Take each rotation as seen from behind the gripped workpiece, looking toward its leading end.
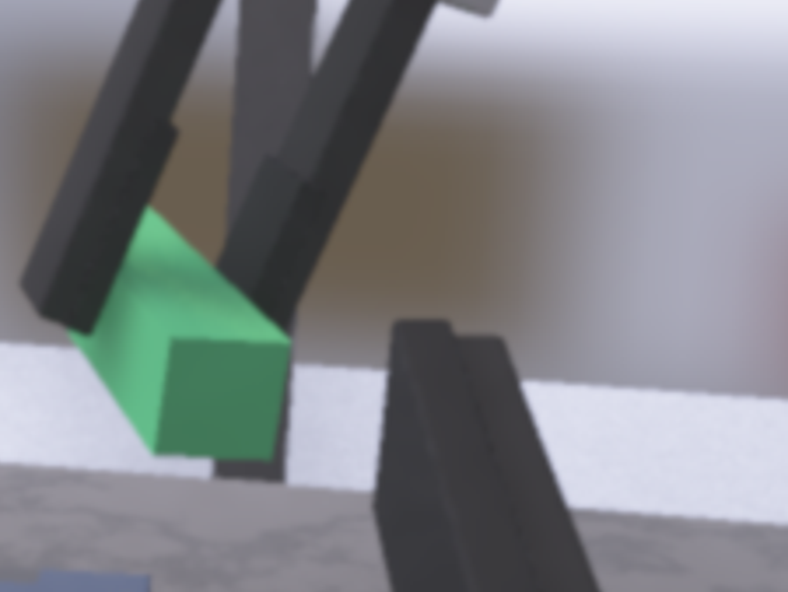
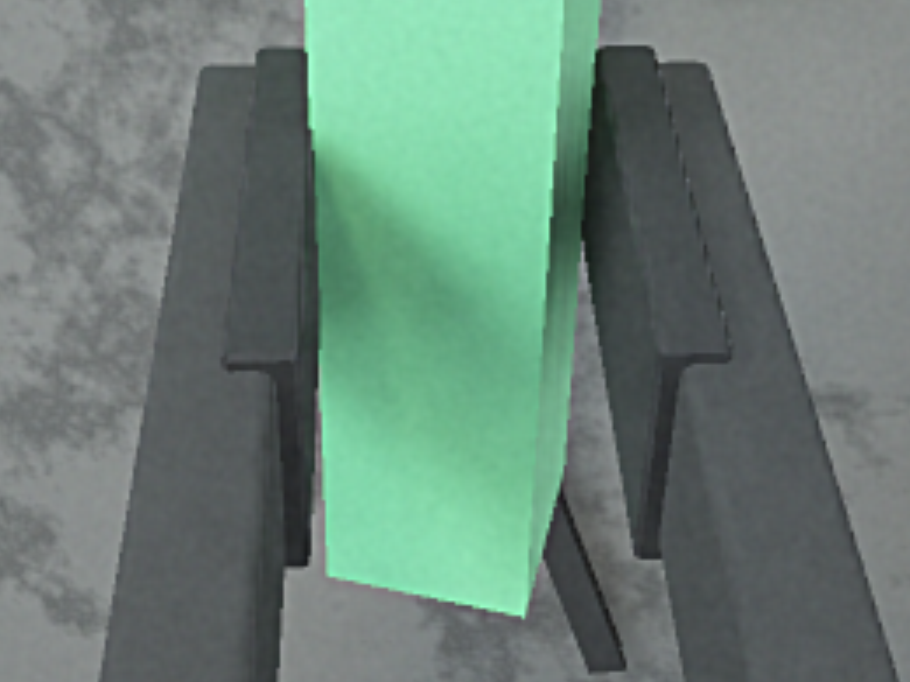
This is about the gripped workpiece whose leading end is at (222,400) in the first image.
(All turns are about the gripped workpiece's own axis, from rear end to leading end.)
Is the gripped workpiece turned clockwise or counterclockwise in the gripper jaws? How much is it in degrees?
16 degrees clockwise

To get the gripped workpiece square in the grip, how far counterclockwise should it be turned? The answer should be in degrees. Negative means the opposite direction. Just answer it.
+16
